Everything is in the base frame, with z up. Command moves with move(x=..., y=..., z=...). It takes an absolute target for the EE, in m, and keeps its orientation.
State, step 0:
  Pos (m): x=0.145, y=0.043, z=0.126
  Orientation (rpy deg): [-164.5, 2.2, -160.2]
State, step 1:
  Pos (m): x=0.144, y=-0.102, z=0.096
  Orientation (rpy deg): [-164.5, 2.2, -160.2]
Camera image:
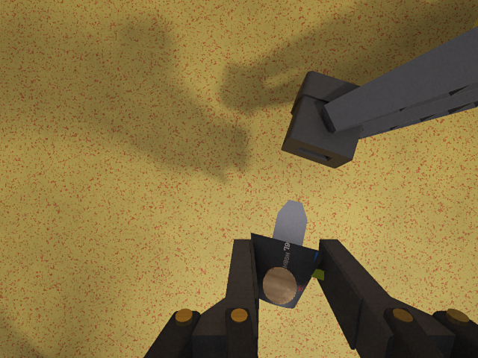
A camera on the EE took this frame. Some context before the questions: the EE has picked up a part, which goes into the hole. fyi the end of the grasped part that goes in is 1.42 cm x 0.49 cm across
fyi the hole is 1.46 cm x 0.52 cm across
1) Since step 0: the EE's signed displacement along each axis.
x=-0.001, y=-0.145, z=-0.030
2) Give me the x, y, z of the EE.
x=0.144, y=-0.102, z=0.096
